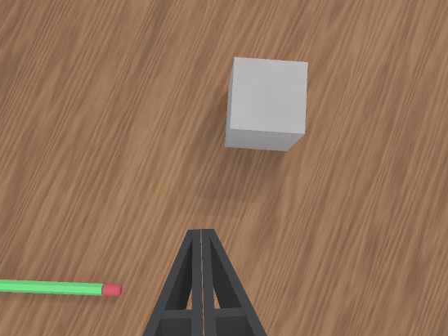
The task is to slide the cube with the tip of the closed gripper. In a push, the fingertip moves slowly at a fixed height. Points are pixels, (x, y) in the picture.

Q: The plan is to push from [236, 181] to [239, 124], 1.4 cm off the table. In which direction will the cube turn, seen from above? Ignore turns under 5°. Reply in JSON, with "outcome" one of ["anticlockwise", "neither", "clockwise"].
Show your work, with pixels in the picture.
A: In the picture, it goes mostly up.
The center of mass is at [262, 108]. Projected to the push's height, it's at [260, 112].
The push's line passes left of the center of mass.
Pushing up, left of the center of mass, turns it clockwise.
Answer: {"outcome": "clockwise"}
